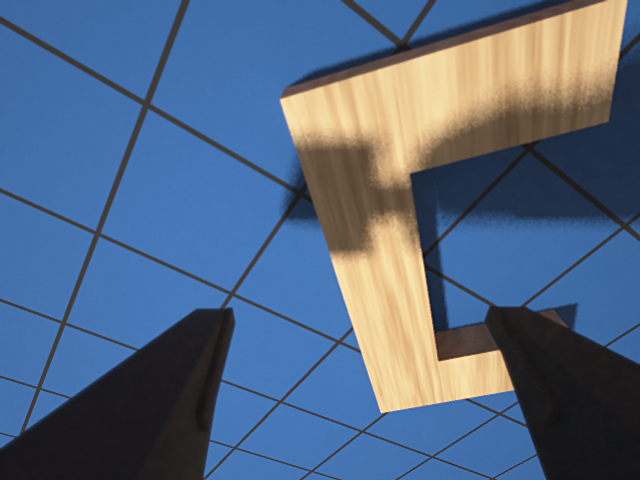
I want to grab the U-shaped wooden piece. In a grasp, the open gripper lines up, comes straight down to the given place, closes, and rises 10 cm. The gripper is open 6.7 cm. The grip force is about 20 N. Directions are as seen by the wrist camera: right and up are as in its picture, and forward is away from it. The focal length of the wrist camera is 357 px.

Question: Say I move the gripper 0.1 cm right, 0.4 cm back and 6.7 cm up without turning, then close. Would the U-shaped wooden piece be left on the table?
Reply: Yes.

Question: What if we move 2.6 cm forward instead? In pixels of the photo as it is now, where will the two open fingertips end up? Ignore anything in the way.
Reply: (253, 298) and (450, 297)

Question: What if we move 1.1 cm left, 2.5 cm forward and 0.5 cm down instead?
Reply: (219, 312) and (418, 311)

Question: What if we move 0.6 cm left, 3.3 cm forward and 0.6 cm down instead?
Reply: (238, 310) and (425, 309)
